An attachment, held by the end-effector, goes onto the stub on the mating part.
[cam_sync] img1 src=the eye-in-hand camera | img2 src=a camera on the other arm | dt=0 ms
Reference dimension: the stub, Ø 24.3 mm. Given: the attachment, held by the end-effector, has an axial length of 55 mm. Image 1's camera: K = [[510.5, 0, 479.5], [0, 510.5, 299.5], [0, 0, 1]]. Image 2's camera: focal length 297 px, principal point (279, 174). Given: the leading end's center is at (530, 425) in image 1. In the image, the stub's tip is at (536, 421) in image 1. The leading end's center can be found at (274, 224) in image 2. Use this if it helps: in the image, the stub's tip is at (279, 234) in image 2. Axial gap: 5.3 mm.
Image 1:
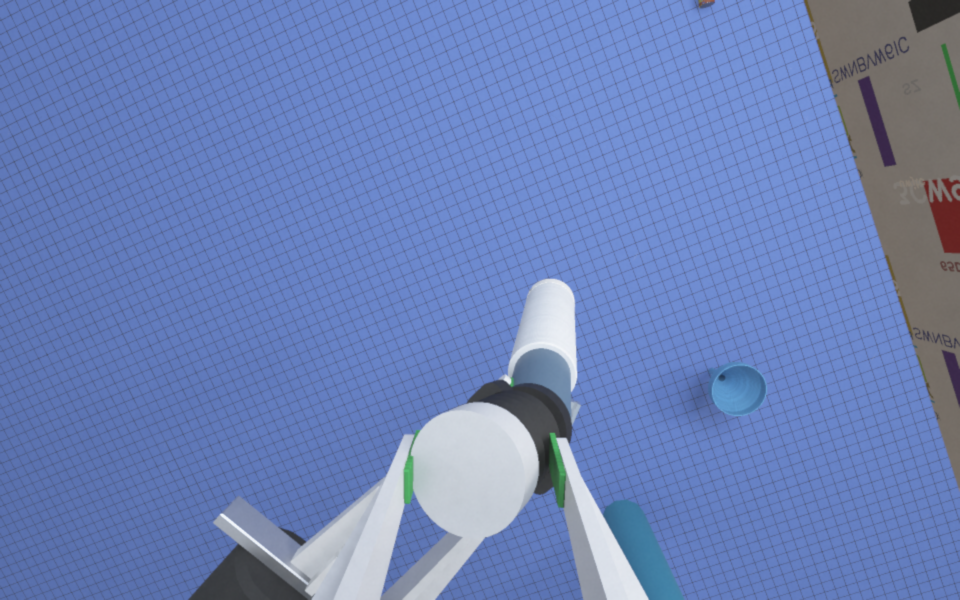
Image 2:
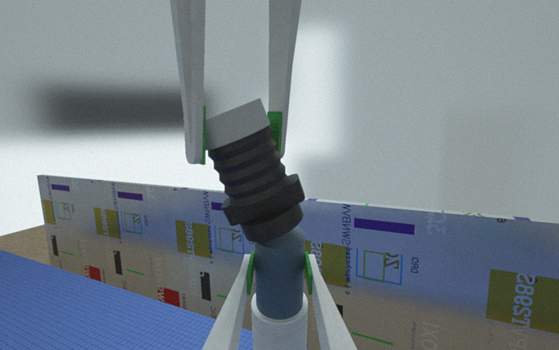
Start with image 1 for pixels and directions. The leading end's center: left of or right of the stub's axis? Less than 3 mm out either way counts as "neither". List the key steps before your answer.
Leading end at (530, 425), stub at (536, 421)
Gap along the axis ≈ 5.3 mm
Pushed straight on, it lands at (531, 417)
Its miss has a component of 5.4 px left
Scale that way ≈ 2.86 px/mm
Offset = 5.4 / 2.86 = 1.9 mm
Answer: neither

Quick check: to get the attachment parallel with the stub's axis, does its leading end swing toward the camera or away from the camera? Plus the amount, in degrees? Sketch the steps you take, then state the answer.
Leading end at (530, 425)
50 mm back along its center line: (473, 467)
If it were straight, that would be at (516, 527)
The difference has a component of 43.3 px toward the camera
At about 3.34 px/mm, that's 43.3 / 3.34 = 13.0 mm
Its tail end leans asin(13.0 / 50) = 15° that way, so its leading end points away from the camera
Answer: toward, 15°

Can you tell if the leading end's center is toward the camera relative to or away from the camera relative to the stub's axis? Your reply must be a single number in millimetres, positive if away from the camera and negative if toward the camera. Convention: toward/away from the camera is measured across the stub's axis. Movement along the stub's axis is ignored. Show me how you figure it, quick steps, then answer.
Image 1: leading end at (530, 425), stub at (536, 421)
Image 2: leading end at (274, 224), stub at (279, 234)
Let g be the gap along the axis, d the offset away from image 1's camera, and s the offset to the right in image 1
s ≈ -1.9 mm
In image 1 it looks 1.4 mm out along the axis: 0.5 g + 0.87 d + 0.01 s = 1.4
In image 2 it looks 4.5 mm out along the axis: 0.86 g - 0.41 d + 0.3 s = 4.5
Solving: g = 5.2 mm, d = -1.4 mm
Answer: -1.4

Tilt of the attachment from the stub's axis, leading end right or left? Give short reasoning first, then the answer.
Leading end at (530, 425)
50 mm back along its center line: (473, 467)
If it were straight, that would be at (516, 527)
The difference has a component of 50.3 px left
At about 3.99 px/mm, that's 50.3 / 3.99 = 12.6 mm
Its tail end leans asin(12.6 / 50) = 15° that way, so its leading end points right
Answer: right
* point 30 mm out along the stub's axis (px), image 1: (530, 473)
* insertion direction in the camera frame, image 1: [0.16, -0.28, 0.95]
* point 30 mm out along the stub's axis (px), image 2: (279, 174)
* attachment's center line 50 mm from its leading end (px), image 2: (231, 123)
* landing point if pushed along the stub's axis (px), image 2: (274, 234)

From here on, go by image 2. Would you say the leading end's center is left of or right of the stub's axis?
left
